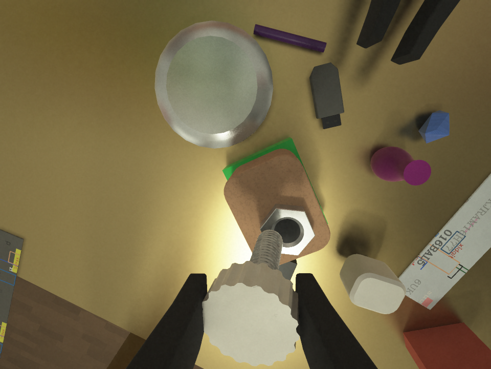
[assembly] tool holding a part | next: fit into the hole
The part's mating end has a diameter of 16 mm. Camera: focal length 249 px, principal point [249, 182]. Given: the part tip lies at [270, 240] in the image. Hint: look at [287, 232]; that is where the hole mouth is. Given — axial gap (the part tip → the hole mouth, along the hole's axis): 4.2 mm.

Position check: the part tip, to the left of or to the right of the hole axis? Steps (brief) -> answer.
Tip at [270, 240], hole at [287, 232]
Gap along the axis ≈ 4.2 mm
Pushed straight in, it lands at [270, 237]
Its miss has a component of 17.4 px to the left
Scale that way ≈ 1.6 px/mm
Offset = 17.4 / 1.6 = 10.9 mm
Answer: left

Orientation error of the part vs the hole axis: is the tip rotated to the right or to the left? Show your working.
Tip at [270, 240]
50 mm back along its center line: [254, 299]
If it were straight, that would be at [271, 295]
The difference has a component of 17.1 px to the left
At about 2.35 px/mm, that's 17.1 / 2.35 = 7.3 mm
Its rear end leans asin(7.3 / 50) = 8° that way, so its tip points to the right
Answer: right

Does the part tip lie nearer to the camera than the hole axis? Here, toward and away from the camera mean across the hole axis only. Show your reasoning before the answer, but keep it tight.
Tip at [270, 240], hole at [287, 232]
Gap along the axis ≈ 4.2 mm
Pushed straight in, it lands at [270, 237]
Its miss has a component of 3.8 px further from the camera
Scale that way ≈ 1.47 px/mm
Offset = 3.8 / 1.47 = 2.6 mm
Answer: no

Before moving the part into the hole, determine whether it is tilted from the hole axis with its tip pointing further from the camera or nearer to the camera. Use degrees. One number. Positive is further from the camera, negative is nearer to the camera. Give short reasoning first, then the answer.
Tip at [270, 240]
50 mm back along its center line: [254, 299]
If it were straight, that would be at [271, 295]
The difference has a component of 4.1 px further from the camera
At about 2.06 px/mm, that's 4.1 / 2.06 = 2.0 mm
Its rear end leans asin(2.0 / 50) = 2° that way, so its tip points nearer to the camera
Answer: -2
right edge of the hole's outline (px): [300, 231]
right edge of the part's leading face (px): [282, 240]
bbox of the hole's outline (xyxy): [274, 220, 300, 244]
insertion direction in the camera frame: [0.07, -0.23, 0.97]
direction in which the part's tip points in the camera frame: [0.21, -0.28, 0.94]
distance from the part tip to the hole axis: 11.2 mm
